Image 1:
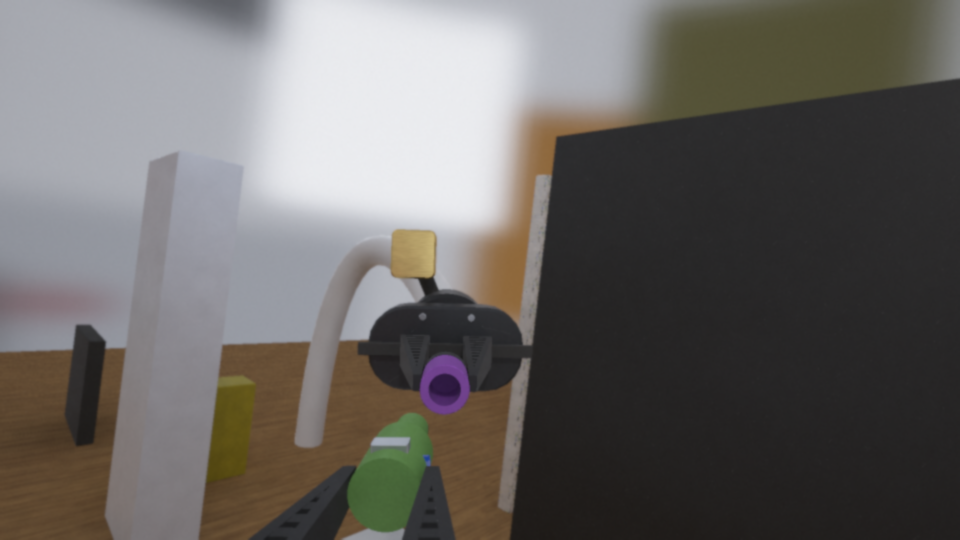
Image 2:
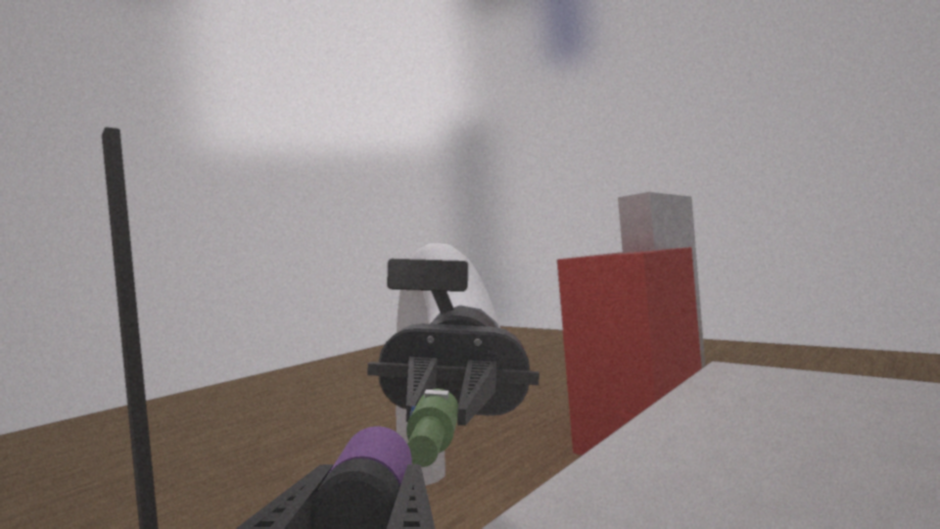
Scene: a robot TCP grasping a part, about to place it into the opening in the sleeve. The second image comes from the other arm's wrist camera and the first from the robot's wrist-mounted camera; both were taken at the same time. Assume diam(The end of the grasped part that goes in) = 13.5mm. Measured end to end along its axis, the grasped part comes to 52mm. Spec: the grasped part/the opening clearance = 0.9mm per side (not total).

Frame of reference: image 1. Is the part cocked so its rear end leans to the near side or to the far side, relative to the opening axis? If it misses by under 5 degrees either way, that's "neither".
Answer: neither
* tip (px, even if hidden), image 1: [412, 428]

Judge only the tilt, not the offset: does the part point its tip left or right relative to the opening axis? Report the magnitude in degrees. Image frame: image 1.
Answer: right, 4 degrees

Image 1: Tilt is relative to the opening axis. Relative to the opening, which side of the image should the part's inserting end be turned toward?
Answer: Left

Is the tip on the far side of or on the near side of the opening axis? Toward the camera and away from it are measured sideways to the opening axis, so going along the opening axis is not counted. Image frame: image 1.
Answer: far side

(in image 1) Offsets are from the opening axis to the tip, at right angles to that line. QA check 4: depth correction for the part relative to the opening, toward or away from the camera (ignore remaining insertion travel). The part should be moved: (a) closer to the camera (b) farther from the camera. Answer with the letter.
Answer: a
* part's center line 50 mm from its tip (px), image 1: [386, 491]
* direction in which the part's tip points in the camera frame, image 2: [-0.07, -0.01, -1.00]
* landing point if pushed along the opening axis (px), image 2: [414, 485]
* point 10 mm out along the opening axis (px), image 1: [444, 395]
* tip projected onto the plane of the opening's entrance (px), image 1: [417, 407]
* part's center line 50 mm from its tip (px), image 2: [437, 411]
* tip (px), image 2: [421, 451]
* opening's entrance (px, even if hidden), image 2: [377, 460]
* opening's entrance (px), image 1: [444, 389]

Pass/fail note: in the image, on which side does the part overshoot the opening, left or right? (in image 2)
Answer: Right

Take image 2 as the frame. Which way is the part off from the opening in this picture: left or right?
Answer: right

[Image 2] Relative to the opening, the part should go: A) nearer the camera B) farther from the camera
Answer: A

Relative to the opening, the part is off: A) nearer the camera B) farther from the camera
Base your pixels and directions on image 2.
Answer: B
